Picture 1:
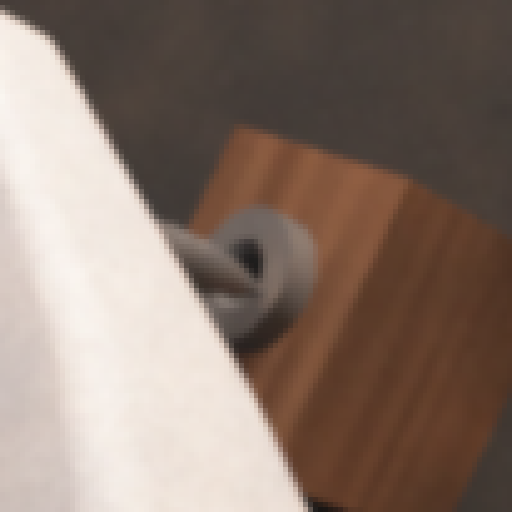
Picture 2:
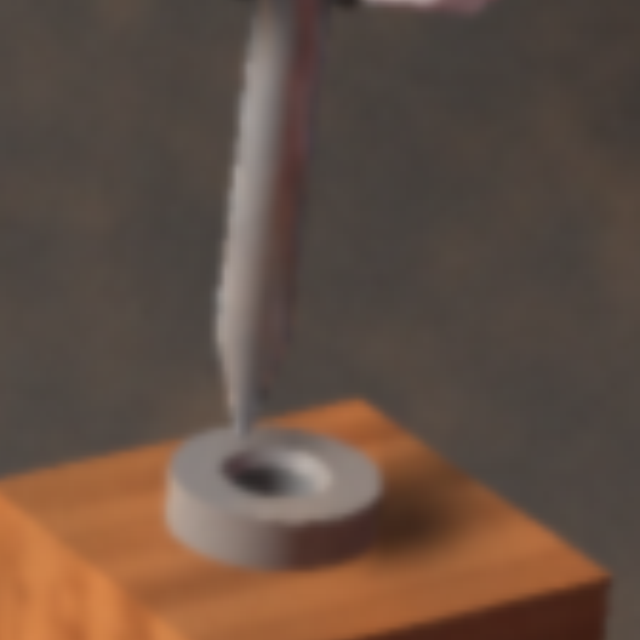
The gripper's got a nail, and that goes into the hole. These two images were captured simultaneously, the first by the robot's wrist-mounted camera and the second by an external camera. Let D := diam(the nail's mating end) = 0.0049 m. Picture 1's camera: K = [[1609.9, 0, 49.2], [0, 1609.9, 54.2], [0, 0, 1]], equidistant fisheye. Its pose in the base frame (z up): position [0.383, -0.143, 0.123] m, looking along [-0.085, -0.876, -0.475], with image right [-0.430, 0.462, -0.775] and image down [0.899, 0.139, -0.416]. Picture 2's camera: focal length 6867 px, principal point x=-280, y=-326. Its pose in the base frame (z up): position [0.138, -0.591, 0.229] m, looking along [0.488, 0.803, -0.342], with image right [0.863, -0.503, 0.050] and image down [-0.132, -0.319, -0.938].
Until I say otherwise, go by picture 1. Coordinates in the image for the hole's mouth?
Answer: x=237, y=273
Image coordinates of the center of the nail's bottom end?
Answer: x=263, y=294
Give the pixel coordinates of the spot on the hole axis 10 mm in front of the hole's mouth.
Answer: x=160, y=236
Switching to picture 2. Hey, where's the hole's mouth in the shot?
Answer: x=275, y=473
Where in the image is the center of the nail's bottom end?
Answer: x=241, y=436
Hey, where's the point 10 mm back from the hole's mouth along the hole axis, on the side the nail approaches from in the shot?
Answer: x=287, y=334
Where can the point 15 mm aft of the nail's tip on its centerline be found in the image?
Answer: x=266, y=228
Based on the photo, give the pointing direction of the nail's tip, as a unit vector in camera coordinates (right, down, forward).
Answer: [-0.08, 0.94, 0.33]
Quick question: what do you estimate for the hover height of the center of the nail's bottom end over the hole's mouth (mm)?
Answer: 0.2
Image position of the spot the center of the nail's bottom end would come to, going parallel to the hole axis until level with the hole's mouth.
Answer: x=241, y=438
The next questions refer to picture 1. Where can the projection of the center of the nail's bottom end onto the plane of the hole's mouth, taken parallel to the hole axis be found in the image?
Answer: x=265, y=295
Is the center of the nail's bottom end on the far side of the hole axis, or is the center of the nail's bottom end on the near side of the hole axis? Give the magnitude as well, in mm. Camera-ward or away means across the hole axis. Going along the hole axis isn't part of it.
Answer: 5.2 mm to the near side
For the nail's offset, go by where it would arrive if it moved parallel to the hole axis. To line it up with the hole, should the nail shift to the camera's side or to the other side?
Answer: the other side
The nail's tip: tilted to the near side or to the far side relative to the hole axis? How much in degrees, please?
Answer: 0.4° to the near side
